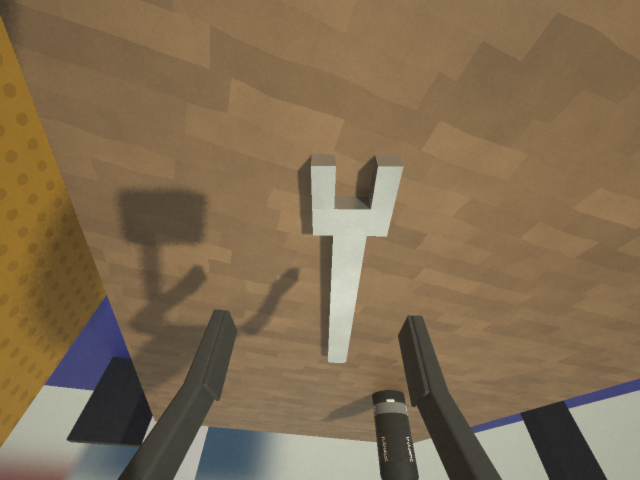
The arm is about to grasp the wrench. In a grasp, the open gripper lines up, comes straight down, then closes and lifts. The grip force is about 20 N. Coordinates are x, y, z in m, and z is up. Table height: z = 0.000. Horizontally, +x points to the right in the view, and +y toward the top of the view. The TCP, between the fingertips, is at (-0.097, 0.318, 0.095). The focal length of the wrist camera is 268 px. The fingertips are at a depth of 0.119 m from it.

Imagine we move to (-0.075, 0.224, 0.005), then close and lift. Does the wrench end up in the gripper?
Yes

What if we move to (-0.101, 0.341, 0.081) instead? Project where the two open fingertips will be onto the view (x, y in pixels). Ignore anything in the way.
(220, 263) and (398, 268)

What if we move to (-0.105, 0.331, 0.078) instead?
(219, 271) and (382, 276)

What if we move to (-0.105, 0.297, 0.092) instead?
(229, 335) and (376, 340)

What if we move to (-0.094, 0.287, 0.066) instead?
(261, 302) and (385, 306)

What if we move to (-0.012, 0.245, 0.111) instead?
(399, 409) and (526, 413)

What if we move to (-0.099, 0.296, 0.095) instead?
(241, 341) and (389, 345)

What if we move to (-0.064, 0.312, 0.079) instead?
(310, 298) and (459, 302)
